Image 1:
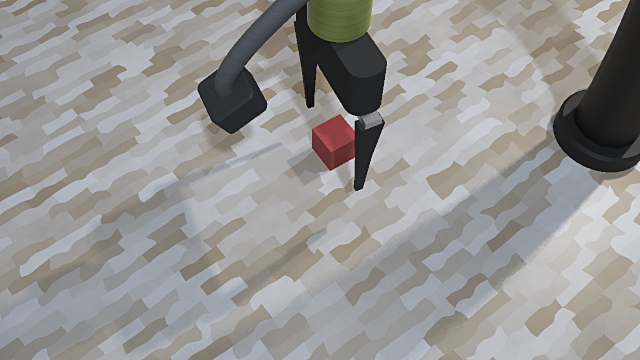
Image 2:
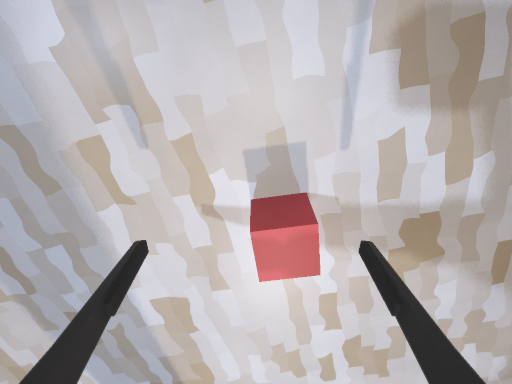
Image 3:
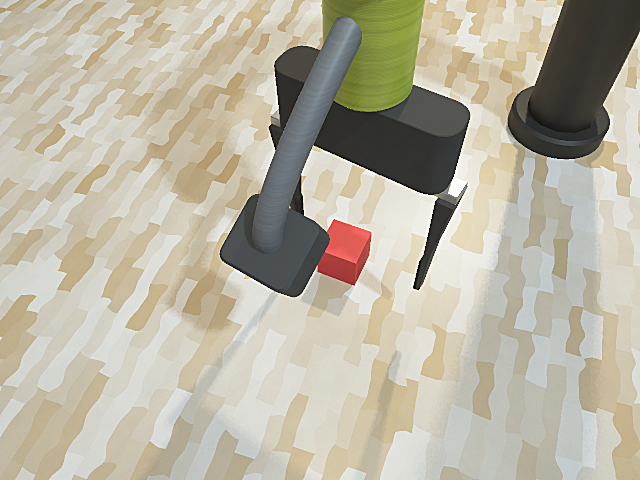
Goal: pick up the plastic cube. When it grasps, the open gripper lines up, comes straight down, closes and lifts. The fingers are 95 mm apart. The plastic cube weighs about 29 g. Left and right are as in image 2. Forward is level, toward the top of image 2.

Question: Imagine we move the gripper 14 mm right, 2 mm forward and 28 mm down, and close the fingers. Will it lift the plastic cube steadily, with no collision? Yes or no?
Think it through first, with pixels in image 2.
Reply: Open fingertips: (192, 209) and (368, 210)
Their height above the table: 10 mm
Way in: clear.
The fingers overlap it by 22 mm from their tips.
Width at the pads: 32 mm
Once gripped, the pads press on it about 5° from head-on.
Weight: about 29 g
Center of mass: (283, 235), 14 mm horizontally from the middle of where it's gripped
The pads can hold that.
Answer: Yes

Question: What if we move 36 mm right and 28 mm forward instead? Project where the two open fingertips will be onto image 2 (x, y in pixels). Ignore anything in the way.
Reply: (225, 190) and (460, 191)
